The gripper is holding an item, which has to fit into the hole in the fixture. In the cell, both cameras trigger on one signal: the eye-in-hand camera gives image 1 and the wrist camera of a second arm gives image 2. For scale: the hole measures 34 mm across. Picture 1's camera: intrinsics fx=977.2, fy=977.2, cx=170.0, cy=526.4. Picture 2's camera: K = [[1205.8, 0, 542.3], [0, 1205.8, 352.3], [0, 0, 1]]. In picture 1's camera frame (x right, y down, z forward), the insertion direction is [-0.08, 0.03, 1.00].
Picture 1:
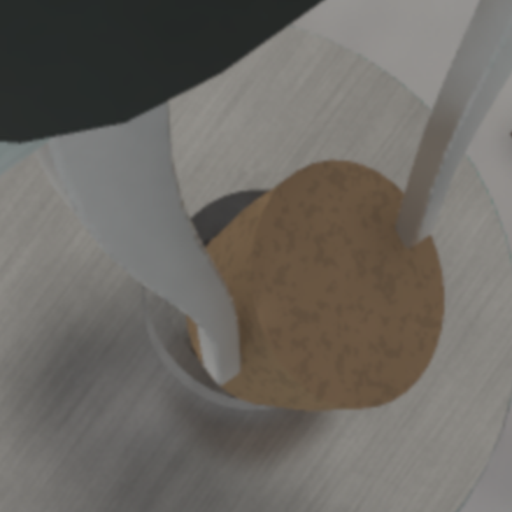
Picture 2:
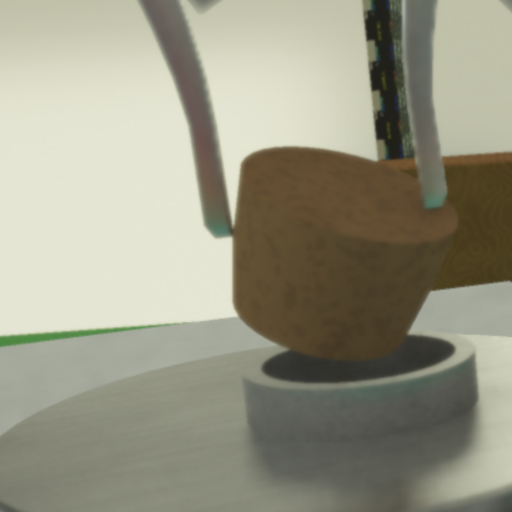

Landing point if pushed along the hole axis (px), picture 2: (326, 367)
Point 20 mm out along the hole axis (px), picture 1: (284, 249)
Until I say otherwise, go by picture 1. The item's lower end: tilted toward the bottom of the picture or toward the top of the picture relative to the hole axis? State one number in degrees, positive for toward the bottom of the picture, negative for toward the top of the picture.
-1.2
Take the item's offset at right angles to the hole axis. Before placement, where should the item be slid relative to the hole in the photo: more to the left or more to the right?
It should be slid more to the right.
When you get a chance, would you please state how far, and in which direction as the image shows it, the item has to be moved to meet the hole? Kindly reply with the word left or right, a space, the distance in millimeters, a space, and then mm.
right 1 mm
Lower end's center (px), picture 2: (320, 314)
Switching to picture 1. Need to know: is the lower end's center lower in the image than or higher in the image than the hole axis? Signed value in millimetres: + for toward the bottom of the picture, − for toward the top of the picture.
8
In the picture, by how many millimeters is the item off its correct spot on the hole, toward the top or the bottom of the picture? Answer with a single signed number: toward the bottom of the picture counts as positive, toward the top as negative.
+8 mm
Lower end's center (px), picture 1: (262, 316)
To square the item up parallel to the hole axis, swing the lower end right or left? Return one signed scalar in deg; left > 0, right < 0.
-24.6
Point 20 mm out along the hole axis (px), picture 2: (347, 244)
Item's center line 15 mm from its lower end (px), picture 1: (319, 296)
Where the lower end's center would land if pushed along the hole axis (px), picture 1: (253, 329)
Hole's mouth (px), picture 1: (261, 285)
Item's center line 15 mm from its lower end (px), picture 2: (340, 235)
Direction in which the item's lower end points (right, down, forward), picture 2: [-0.30, 0.85, 0.43]
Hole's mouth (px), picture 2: (359, 357)
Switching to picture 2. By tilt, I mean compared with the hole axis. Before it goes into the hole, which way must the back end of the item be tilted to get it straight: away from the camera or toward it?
The back end must be tilted 16.7° away from the camera.
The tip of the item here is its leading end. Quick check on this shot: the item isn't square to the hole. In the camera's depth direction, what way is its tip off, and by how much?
Away from the camera, 16.7°
